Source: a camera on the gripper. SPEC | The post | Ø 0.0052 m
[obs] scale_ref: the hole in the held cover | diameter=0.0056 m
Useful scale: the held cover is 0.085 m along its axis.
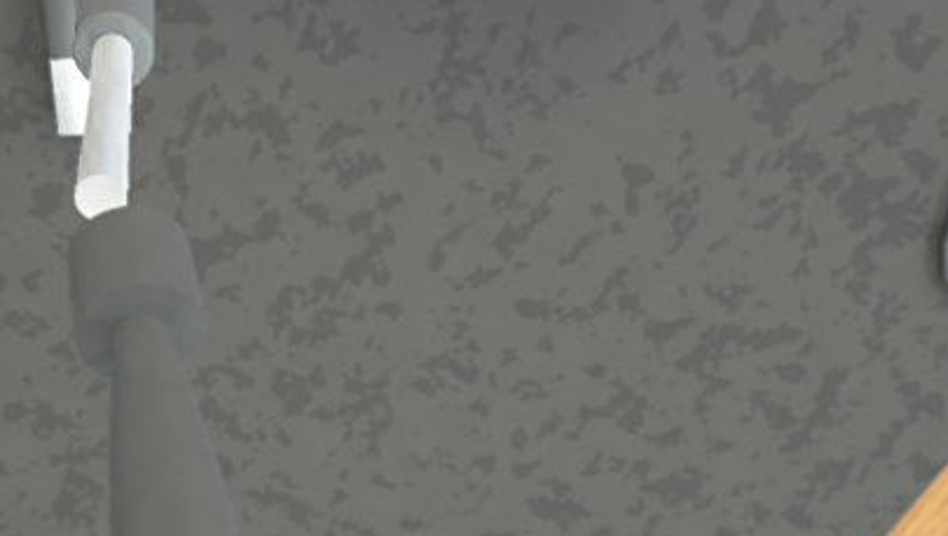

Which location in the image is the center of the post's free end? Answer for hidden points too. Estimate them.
(101, 198)

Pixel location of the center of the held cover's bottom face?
(128, 254)

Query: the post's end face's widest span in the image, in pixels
51 px

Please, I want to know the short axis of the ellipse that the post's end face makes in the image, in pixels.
46 px

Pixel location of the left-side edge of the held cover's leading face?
(66, 254)

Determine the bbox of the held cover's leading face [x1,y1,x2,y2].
[66, 204, 189, 300]

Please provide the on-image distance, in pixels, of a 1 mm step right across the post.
9.9

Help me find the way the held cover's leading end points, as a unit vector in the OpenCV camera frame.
[-0.17, -0.70, 0.70]

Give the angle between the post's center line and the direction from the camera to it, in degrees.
27 deg

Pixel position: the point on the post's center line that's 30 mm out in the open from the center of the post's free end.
(87, 366)

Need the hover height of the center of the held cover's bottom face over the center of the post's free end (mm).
10.9 mm

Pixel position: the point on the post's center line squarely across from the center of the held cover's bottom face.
(96, 250)

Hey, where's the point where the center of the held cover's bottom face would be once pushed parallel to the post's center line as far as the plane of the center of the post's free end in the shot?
(130, 201)

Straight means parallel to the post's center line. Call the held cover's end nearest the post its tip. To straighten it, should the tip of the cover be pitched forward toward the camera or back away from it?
The tip should be pitched back away from the camera.

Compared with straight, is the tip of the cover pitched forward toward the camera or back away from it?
The tip is pitched forward toward the camera.

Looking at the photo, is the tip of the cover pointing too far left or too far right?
It's pointing too far left.

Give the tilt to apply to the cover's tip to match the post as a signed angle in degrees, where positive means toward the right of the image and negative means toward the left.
+7°
